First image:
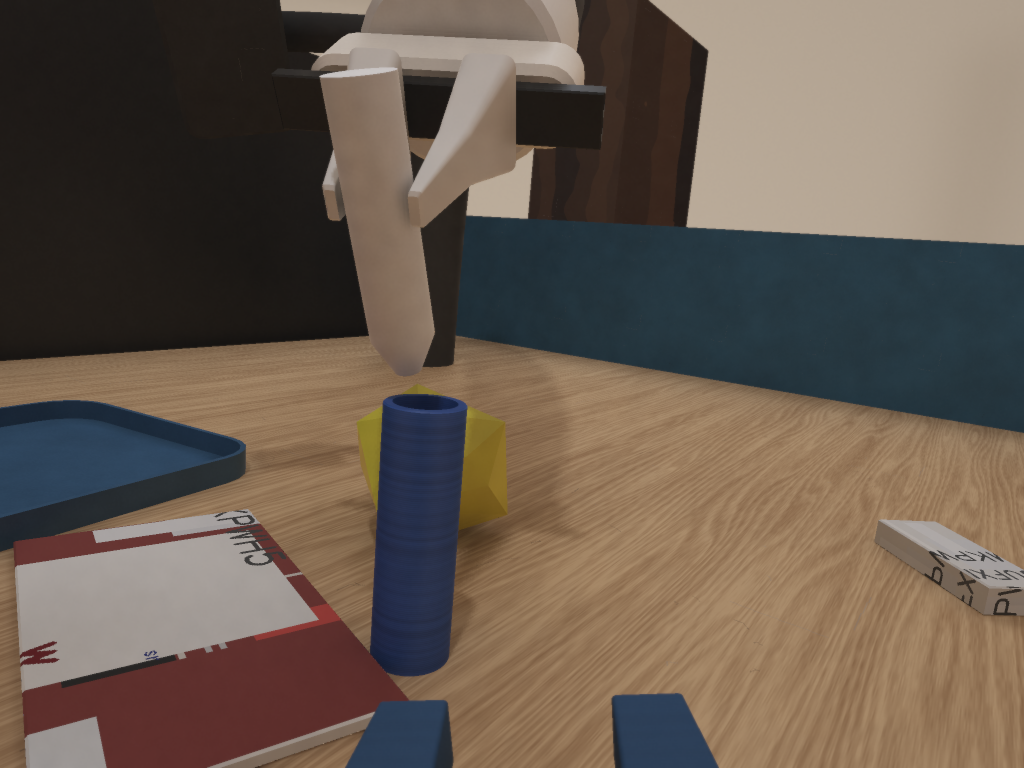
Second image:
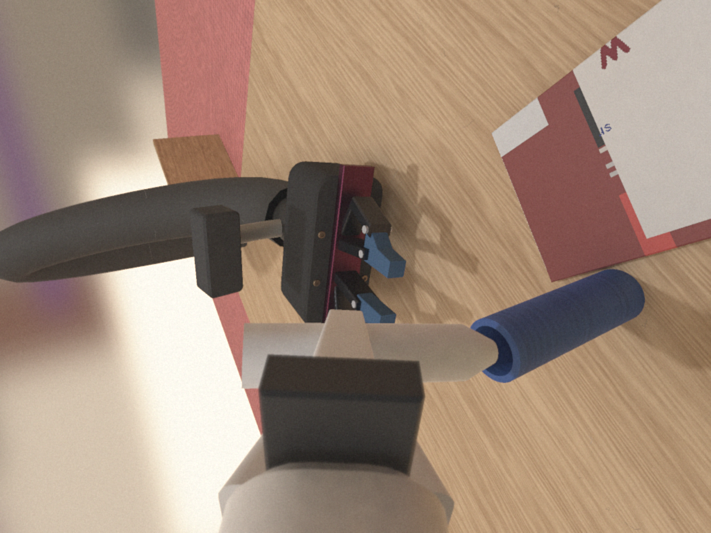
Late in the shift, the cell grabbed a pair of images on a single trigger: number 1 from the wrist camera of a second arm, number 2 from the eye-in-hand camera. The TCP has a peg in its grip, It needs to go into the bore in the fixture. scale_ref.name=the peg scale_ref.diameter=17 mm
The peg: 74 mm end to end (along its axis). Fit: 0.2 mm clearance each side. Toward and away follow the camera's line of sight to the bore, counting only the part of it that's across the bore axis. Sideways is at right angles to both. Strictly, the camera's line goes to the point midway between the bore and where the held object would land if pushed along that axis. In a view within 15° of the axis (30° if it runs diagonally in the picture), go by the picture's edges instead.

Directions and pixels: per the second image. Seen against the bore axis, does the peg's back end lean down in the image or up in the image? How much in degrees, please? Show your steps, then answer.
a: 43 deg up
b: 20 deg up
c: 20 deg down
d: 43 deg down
Tip at (491, 351)
50 mm back along its center line: (331, 354)
If it were straight, that would be at (351, 414)
The difference has a component of 65.1 px up in the image
At about 3.86 px/mm, that's 65.1 / 3.86 = 16.9 mm
Its back end leans asin(16.9 / 50) = 20° that way, so its tip points down in the image
Final answer: b
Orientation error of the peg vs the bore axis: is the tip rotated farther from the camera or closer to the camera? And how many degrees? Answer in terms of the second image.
closer, 6 deg
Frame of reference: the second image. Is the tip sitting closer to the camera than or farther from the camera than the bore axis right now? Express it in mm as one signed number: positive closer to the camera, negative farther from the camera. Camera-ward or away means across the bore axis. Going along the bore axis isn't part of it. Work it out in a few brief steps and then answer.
The second image: tip at (491, 351), bore at (491, 350)
The first image: tip at (408, 369), bore at (425, 402)
Let g be the gap along the axis, d the offset away from the second image's camera, and s the offset downward in the second image
s ≈ 0.2 mm
In the second image it looks 0.2 mm out along the axis: 0.76 g + 0.65 d = 0.2
In the first image it looks 8.5 mm out along the axis: 0.98 g - 0.16 d + 0.14 s = 8.5
Solving: g = 7.3 mm, d = -8.2 mm
Final answer: 8.2
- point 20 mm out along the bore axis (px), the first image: (430, 326)
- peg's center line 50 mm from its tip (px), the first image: (377, 182)
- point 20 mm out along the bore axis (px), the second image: (446, 371)
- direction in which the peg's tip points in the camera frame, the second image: [0.97, 0.04, 0.25]
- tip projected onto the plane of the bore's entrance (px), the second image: (507, 344)
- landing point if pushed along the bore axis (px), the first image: (406, 396)
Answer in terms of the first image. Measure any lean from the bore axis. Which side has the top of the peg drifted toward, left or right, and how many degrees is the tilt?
Left, 11°
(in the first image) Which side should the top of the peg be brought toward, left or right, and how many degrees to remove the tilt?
Right, 11°
